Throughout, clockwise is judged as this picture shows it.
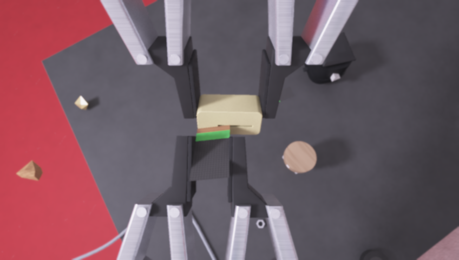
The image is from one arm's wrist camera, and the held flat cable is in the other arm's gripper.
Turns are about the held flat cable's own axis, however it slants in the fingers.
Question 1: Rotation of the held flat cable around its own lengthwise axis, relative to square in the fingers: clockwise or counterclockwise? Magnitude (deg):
counterclockwise, 11°
